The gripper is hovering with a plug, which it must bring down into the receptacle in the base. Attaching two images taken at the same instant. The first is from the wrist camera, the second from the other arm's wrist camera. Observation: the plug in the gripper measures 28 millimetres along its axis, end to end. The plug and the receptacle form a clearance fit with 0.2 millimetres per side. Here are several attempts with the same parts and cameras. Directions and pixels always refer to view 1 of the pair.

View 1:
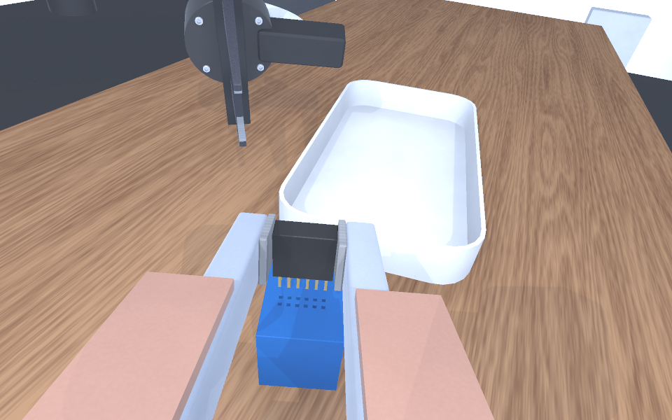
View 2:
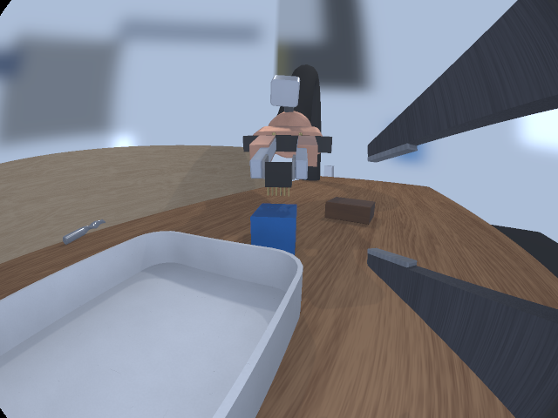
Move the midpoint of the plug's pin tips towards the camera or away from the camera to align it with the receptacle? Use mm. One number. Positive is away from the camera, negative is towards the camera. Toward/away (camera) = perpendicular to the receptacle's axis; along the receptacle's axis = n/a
0.0
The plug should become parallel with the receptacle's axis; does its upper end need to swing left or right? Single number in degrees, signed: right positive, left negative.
0
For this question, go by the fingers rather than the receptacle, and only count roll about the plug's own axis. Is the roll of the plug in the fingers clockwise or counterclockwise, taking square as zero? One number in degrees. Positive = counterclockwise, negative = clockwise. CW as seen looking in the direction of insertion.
0

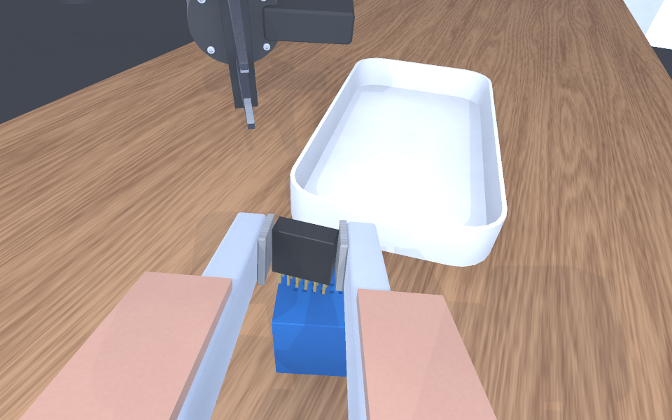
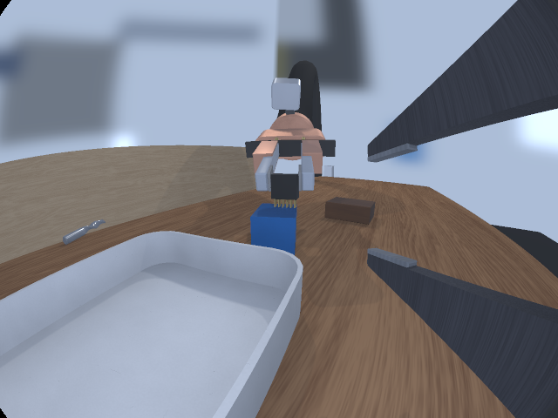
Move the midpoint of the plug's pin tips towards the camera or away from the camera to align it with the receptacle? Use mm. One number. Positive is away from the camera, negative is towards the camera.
-0.6
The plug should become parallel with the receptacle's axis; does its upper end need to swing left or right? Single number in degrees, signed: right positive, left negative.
-2
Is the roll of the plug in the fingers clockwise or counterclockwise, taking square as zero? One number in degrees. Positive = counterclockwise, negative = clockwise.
-12

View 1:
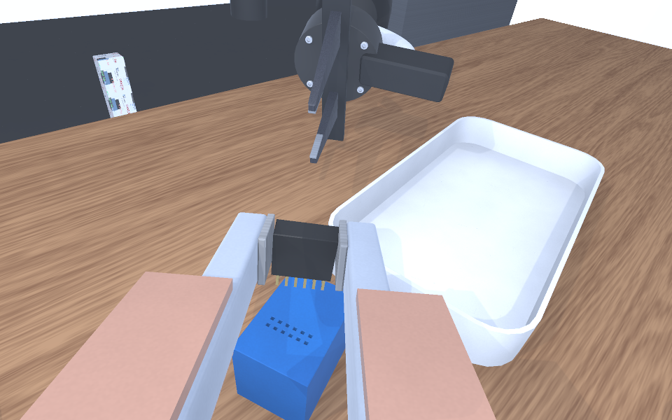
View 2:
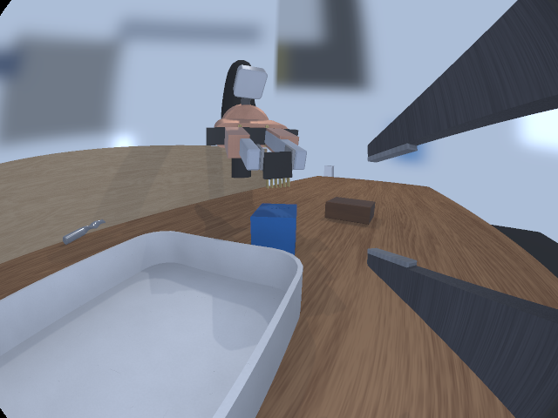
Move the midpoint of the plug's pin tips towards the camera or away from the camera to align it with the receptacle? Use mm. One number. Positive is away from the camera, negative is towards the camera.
-8.4
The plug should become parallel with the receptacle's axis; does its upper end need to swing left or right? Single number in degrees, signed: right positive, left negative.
-3
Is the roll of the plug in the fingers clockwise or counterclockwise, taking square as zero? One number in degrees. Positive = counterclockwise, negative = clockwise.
0

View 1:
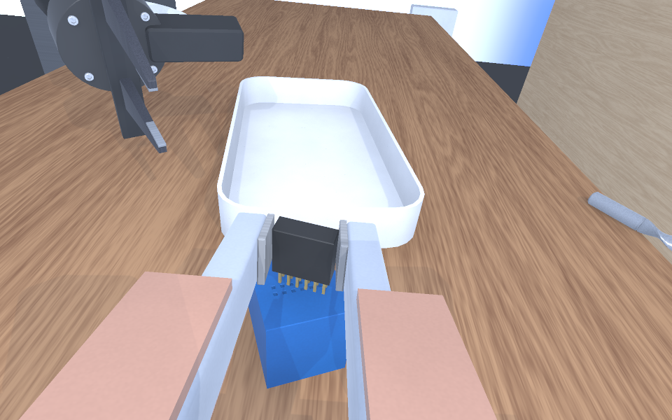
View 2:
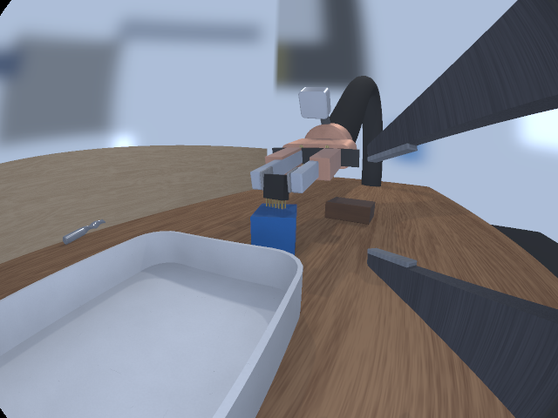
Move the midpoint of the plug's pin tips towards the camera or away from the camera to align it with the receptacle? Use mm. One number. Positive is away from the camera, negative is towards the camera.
-0.9
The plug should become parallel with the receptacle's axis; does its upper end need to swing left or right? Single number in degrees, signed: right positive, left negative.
0
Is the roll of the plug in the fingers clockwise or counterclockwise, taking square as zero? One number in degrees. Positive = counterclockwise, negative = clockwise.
-13

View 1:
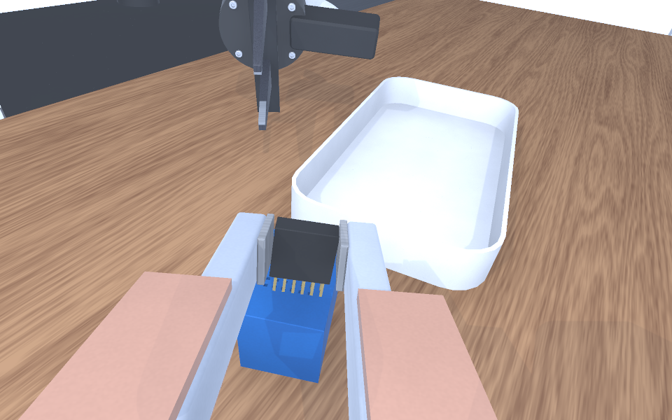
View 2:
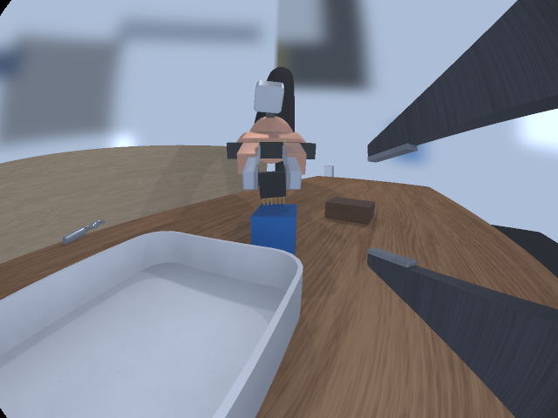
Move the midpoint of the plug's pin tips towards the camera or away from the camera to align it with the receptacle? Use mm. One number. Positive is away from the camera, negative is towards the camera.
+4.2
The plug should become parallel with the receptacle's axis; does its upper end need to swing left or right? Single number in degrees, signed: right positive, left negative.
-6
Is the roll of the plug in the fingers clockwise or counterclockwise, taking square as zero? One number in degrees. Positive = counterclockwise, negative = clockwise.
+1

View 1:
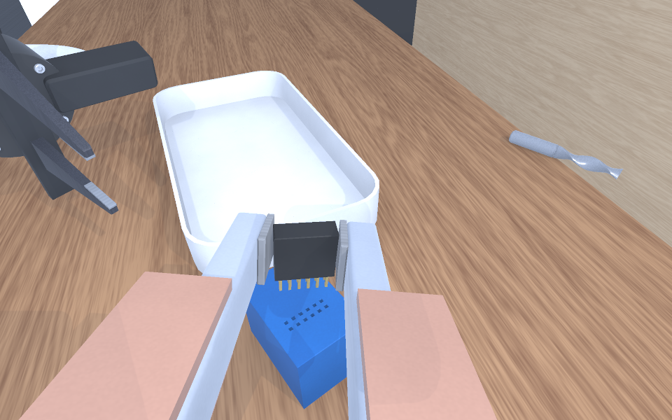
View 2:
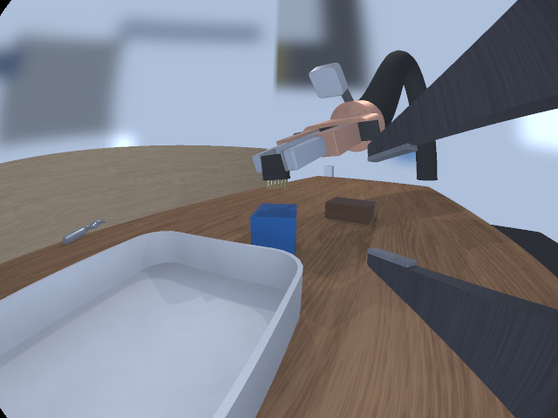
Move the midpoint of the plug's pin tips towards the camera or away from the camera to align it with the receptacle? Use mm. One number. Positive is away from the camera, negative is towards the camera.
-2.0
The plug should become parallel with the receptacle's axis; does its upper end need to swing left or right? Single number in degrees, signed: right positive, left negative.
-6
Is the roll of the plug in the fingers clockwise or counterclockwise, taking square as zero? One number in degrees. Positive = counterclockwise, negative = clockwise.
+12
